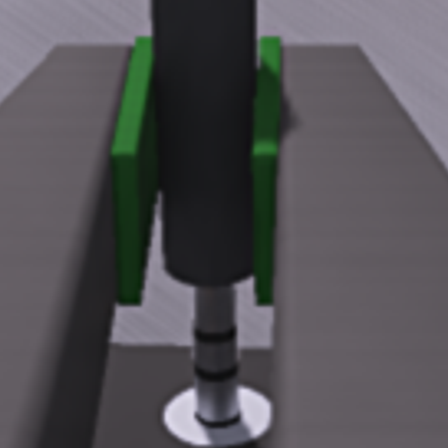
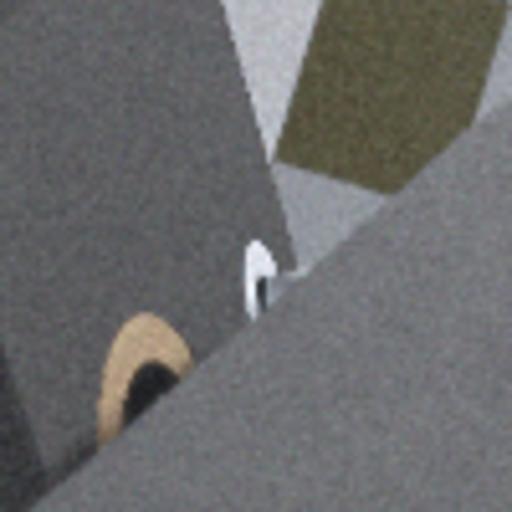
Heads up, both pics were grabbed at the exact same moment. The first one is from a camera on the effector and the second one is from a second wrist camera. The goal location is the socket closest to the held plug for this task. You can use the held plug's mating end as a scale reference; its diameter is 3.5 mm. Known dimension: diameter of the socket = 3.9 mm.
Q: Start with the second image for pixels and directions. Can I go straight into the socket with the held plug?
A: Yes. It's lined up and straight, so guide it straight in.
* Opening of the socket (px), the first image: [218, 415]
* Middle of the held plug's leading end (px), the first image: [218, 413]
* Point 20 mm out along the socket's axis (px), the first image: [213, 189]
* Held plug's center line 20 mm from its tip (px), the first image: [210, 192]
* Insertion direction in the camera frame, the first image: [0.00, 0.92, 0.40]
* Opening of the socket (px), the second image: [264, 300]
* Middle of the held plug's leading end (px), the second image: [266, 299]
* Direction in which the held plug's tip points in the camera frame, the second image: [-0.98, 0.16, 0.09]
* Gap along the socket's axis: 0.2 mm
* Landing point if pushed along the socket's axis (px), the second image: [264, 300]
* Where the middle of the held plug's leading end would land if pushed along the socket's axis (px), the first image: [218, 415]
